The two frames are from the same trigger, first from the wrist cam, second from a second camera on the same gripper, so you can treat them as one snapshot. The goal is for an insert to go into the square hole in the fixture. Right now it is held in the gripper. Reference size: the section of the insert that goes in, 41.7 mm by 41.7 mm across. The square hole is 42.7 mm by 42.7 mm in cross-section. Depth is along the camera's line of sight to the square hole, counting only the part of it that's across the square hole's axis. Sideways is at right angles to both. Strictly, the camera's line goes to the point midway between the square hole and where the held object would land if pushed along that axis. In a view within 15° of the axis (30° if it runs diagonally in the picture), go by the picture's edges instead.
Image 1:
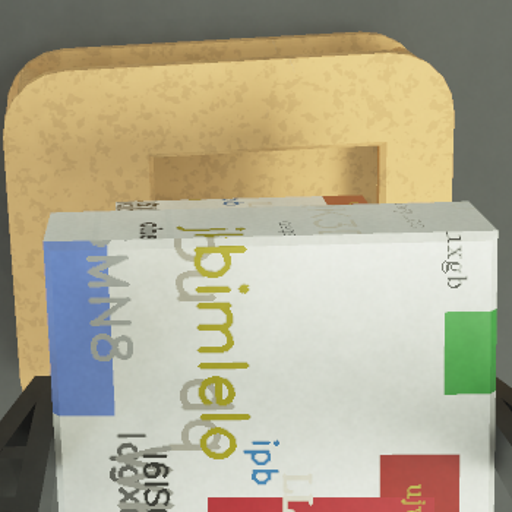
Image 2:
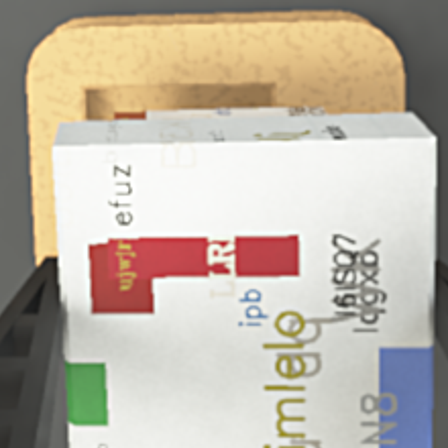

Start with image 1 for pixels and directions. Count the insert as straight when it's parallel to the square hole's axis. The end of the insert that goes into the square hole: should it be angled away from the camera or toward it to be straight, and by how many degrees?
Toward the camera, 5.4°
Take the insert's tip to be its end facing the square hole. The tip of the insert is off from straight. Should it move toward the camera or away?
toward
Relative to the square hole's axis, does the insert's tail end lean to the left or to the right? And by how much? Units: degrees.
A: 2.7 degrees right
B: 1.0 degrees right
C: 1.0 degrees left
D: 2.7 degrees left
D
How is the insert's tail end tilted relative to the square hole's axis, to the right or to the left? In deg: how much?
2.7 degrees left
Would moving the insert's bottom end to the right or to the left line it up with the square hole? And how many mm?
8.5 mm right
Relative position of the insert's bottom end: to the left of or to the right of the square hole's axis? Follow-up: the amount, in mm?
8.5 mm left
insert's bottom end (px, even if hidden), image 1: (240, 310)
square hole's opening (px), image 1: (268, 258)
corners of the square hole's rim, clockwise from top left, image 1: (153, 159), (381, 146), (378, 353), (161, 363)
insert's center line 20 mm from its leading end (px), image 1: (251, 359)
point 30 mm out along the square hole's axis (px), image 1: (302, 330)
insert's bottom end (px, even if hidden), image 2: (218, 204)
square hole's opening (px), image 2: (179, 178)
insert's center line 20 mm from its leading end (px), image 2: (228, 245)
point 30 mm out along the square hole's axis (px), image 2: (174, 222)
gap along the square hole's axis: 20.3 mm
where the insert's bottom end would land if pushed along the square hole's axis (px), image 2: (218, 176)
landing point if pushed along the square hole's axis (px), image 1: (222, 263)
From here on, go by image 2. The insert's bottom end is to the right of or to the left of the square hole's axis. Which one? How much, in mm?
8.7 mm right
